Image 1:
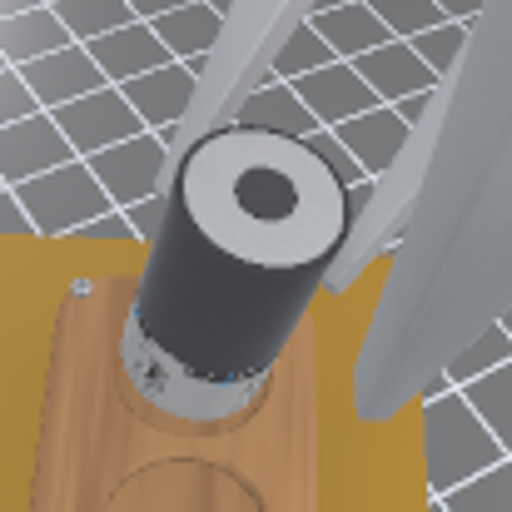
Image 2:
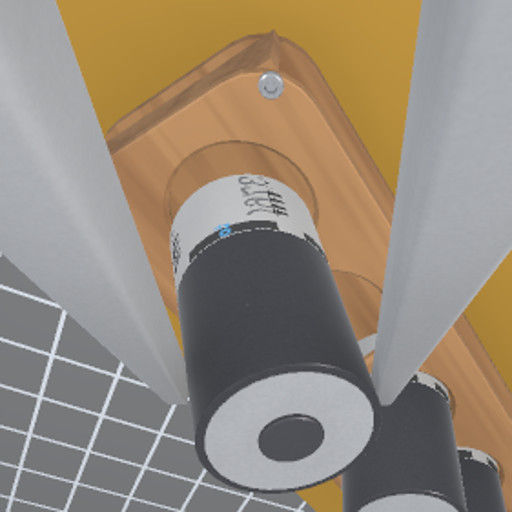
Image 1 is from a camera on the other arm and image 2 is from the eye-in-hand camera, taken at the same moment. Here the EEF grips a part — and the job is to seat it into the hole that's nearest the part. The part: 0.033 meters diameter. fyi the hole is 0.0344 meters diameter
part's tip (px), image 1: [195, 353]
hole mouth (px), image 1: [193, 370]
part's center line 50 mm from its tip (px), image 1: [250, 229]
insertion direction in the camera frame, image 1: [0.03, 0.52, 0.85]
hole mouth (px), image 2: [241, 214]
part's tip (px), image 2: [242, 240]
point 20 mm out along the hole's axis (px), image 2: [234, 264]
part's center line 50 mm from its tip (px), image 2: [279, 391]
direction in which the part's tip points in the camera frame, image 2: [-0.20, -0.71, 0.67]
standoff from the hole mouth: 9 mm
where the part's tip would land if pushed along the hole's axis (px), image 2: [245, 218]
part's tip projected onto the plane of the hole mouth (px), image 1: [193, 375]
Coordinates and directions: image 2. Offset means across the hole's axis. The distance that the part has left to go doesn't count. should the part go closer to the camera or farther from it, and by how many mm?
closer to the camera, 1 mm
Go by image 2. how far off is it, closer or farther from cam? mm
farther, 1 mm
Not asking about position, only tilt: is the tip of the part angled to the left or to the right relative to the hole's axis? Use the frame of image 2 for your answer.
left
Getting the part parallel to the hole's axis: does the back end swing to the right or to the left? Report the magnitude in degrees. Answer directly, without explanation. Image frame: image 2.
left, 12°
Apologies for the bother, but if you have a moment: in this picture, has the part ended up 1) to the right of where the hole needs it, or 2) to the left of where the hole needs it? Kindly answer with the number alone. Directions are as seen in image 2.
1
